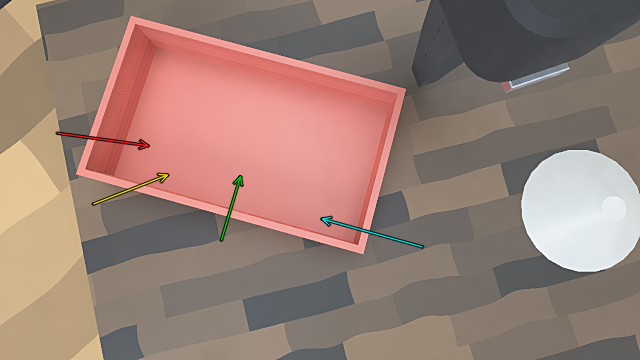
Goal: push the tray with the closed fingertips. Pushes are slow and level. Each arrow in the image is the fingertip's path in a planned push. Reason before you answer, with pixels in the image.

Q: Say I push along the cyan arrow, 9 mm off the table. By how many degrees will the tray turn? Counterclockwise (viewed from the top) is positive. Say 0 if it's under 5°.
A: Center of mass: (250, 139)
Path: (422, 246) to (322, 219)
Looking along the push, its line passes 36 mm left of the center of mass.
Pushing on the left turns it clockwise.
Answer: -8
